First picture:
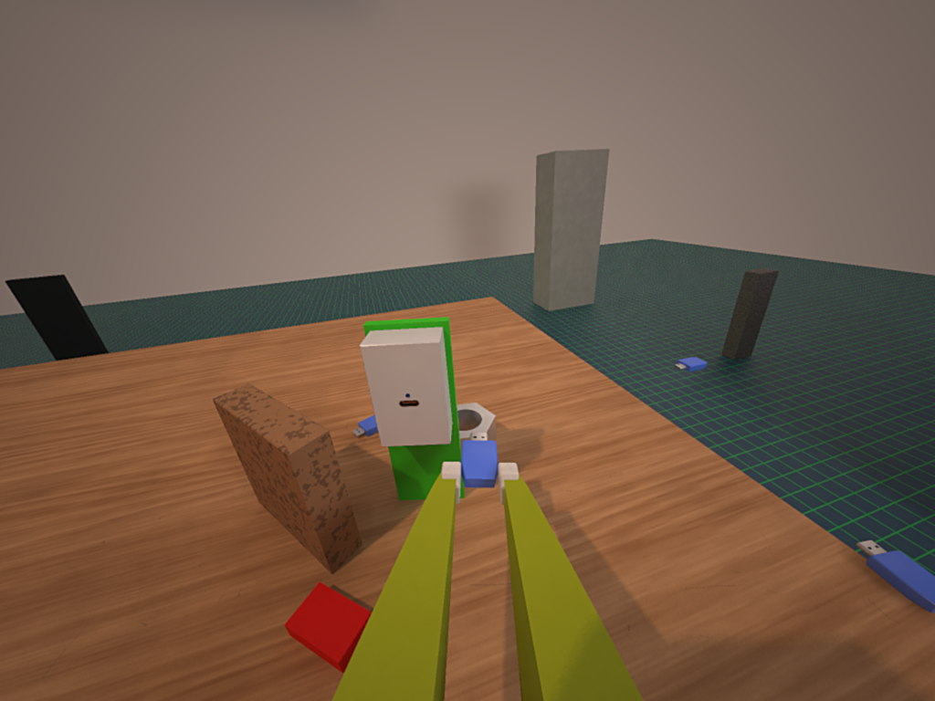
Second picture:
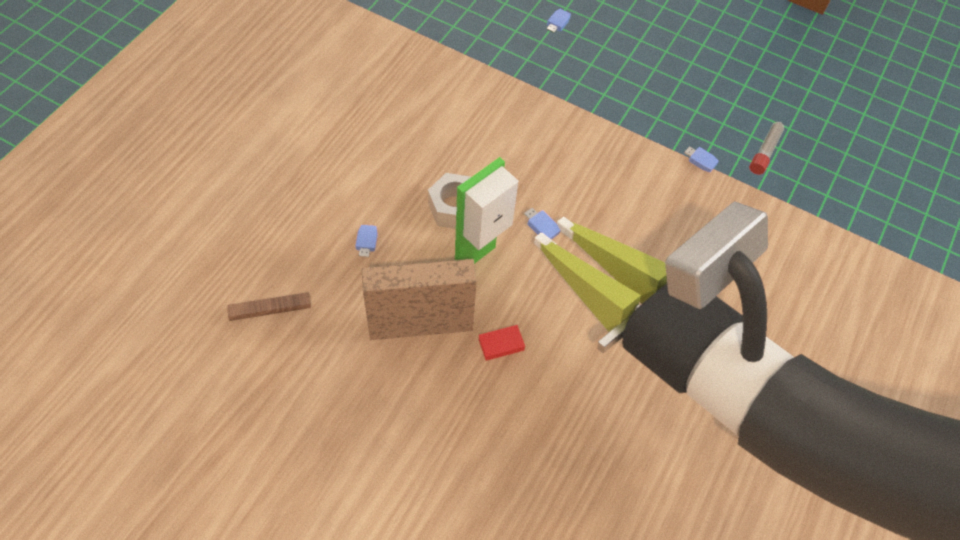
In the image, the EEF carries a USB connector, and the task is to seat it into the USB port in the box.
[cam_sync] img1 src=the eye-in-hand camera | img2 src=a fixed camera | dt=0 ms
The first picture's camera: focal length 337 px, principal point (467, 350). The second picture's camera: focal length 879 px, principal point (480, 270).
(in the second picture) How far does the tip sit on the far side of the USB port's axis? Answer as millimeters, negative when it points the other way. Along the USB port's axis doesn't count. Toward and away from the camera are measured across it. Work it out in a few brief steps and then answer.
The second picture: tip at (528, 210), USB port at (498, 218)
The first picture: tip at (478, 434), USB port at (409, 403)
Let g be the gap along the axis, d the offset away from the second picture's camera, and s the offset downward in the second picture
s ≈ -18.8 mm
In the second picture it looks 12.2 mm out along the axis: 0.93 g + 0.37 d + 0.01 s = 12.2
In the first picture it looks 35.0 mm across the axis (right is positive): 0.75 d - 0.66 s = 35.0
Solving: g = 1.3 mm, d = 30.1 mm
Answer: +30.1
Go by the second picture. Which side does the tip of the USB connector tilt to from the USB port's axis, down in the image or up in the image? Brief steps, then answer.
Tip at (528, 210)
20 mm back along its center line: (547, 229)
If it were straight, that would be at (547, 228)
The difference has a component of 1.2 px down in the image
At about 1.39 px/mm, that's 1.2 / 1.39 = 0.9 mm
Its rear end leans asin(0.9 / 20) = 3° that way, so its tip points up in the image
Answer: Up
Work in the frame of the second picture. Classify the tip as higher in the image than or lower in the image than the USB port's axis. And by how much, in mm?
18.8 mm higher
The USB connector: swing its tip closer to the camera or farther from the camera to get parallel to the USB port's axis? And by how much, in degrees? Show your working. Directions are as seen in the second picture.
If it were straight, the USB connector would be seen about 69° from end-on
It's seen about 72° from end-on
Its rear end leans 72 - 69 = 3° farther from the camera, so its tip points closer to the camera
Answer: 3° farther
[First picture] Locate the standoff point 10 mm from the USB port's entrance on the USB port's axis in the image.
(405, 416)
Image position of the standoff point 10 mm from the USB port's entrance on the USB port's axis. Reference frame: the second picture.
(507, 227)
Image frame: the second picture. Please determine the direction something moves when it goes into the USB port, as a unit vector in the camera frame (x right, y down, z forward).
[-0.67, -0.65, 0.35]
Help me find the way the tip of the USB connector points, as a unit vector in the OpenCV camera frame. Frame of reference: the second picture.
[-0.66, -0.69, 0.29]
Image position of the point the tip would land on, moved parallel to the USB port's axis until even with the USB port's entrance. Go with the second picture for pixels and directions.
(527, 209)
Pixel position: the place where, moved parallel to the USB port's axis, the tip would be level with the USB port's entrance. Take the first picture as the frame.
(478, 432)
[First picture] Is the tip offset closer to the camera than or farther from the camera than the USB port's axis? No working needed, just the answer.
Farther
